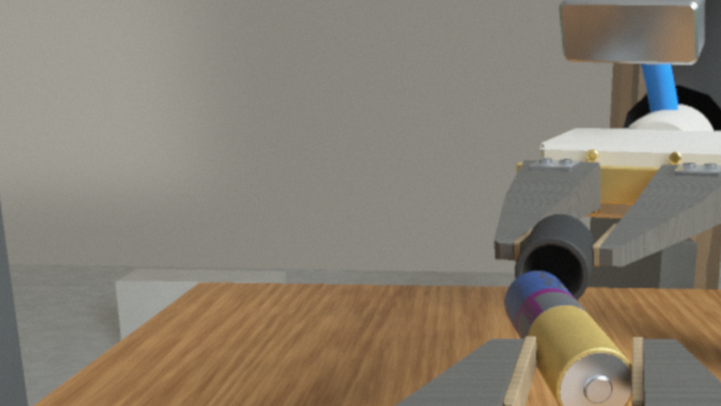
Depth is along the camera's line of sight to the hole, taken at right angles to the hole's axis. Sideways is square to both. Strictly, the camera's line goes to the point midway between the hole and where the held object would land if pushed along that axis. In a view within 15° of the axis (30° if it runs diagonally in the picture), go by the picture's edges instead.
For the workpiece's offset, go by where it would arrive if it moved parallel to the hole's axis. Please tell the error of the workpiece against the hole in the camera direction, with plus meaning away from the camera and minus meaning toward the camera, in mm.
-1.1 mm

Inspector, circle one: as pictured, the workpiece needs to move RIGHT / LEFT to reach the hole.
Right

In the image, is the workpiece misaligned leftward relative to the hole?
Yes

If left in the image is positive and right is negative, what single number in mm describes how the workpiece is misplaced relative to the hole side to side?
+1.7 mm

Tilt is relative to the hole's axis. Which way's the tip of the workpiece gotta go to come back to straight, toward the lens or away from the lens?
Toward

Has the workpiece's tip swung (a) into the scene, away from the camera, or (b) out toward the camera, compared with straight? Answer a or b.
a

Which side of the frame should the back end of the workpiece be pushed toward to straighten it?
Left

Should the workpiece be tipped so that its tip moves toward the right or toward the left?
Its tip should move toward the right.
